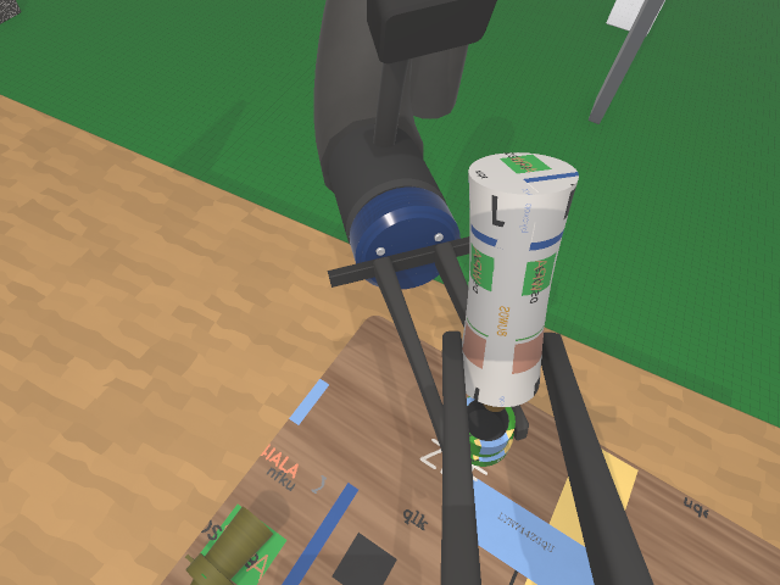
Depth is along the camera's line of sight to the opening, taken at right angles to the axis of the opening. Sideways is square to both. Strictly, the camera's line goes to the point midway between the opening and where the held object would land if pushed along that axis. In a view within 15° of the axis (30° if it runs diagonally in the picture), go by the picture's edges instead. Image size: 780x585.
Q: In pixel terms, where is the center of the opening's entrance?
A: (486, 418)
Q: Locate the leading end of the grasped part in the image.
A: (494, 404)
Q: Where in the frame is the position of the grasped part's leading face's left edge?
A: (483, 401)
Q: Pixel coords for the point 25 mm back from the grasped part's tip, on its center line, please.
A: (500, 350)
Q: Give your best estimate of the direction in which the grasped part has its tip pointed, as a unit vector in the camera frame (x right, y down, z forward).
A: [0.03, 0.82, 0.58]
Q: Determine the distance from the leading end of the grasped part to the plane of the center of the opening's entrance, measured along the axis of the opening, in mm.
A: 27
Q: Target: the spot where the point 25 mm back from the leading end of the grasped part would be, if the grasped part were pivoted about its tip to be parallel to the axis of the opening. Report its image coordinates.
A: (503, 375)
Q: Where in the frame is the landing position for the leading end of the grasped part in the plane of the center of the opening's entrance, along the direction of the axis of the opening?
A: (486, 427)
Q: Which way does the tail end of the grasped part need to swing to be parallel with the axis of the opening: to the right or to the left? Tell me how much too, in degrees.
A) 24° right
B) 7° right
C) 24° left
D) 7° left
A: B
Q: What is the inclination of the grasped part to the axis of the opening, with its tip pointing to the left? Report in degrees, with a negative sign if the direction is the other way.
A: -7
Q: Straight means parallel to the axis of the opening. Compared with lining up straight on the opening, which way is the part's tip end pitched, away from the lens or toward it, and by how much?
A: Toward the lens, 21°
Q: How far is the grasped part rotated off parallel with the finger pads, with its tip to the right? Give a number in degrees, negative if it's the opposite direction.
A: 0
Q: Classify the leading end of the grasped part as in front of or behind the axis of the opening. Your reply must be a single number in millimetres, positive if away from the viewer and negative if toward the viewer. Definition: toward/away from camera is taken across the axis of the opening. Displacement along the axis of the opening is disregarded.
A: -4
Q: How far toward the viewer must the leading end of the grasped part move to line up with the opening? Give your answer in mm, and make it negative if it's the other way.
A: -4
